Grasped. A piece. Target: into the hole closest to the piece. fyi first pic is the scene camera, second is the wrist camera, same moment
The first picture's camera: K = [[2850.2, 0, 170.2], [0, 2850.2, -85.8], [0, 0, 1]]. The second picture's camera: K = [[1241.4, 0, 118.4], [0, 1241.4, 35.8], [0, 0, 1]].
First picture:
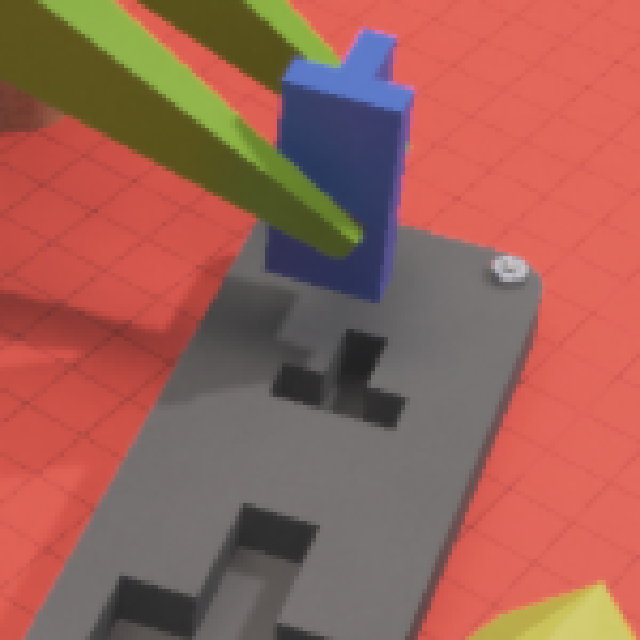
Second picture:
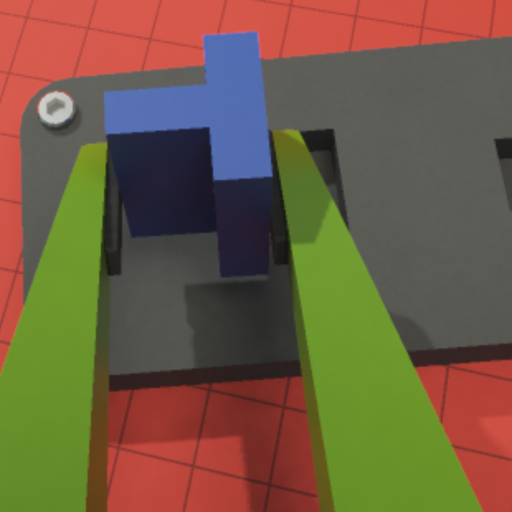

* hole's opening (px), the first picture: (349, 372)
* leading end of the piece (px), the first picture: (339, 252)
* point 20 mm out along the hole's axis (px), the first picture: (363, 258)
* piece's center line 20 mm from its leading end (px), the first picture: (352, 137)
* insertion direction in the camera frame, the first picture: [-0.06, 0.85, 0.52]
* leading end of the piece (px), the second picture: (196, 214)
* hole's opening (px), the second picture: (276, 194)
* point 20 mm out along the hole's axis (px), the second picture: (279, 135)
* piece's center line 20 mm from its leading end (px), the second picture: (189, 153)
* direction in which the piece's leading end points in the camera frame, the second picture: [0.09, 0.47, 0.88]
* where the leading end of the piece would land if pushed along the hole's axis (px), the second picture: (199, 243)
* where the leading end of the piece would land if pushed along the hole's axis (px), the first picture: (332, 313)

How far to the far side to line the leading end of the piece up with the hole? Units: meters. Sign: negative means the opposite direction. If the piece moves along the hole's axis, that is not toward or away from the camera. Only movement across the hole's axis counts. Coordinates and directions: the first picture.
-0.0121

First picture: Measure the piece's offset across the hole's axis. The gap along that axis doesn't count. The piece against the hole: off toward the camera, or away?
away

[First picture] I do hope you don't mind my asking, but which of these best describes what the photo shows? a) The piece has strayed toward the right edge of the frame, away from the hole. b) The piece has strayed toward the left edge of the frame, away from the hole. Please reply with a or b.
b

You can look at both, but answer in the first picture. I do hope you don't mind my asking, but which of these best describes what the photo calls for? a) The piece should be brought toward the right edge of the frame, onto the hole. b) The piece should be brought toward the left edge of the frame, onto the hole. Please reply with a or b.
a

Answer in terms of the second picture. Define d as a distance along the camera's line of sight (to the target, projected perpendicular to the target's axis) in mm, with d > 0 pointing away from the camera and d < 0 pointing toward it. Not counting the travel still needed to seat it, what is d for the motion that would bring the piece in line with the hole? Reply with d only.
6.8

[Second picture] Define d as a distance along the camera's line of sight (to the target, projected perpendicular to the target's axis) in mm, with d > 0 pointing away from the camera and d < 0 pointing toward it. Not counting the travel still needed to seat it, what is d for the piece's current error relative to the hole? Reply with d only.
-6.8
